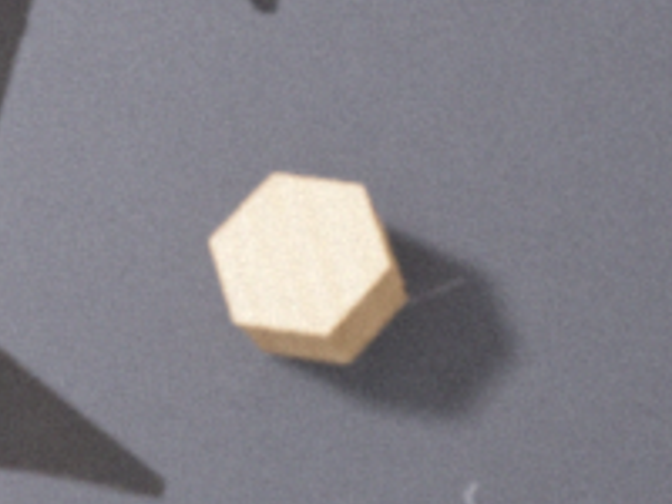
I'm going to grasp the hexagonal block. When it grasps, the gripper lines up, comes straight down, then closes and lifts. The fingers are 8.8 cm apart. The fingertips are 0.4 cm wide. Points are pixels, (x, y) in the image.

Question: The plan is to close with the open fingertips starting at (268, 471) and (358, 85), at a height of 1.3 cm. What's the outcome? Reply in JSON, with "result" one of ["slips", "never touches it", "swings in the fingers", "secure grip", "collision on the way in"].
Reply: {"result": "secure grip"}
